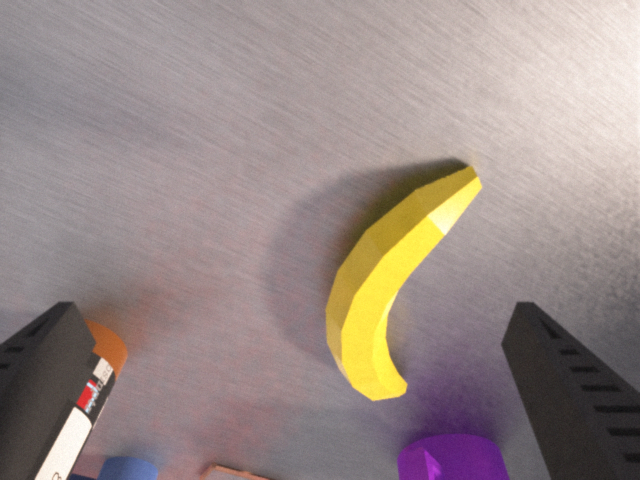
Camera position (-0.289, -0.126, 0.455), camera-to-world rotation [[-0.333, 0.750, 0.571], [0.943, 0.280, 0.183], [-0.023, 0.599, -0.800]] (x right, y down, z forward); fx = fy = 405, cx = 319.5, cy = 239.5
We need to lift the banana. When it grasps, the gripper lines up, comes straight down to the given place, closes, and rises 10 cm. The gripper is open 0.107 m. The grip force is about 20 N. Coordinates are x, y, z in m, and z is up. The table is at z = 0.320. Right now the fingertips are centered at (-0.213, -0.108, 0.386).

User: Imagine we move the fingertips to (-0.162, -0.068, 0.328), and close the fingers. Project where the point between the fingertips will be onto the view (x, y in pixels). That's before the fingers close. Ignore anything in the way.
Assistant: (353, 317)

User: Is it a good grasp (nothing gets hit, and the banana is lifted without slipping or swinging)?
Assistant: Yes.
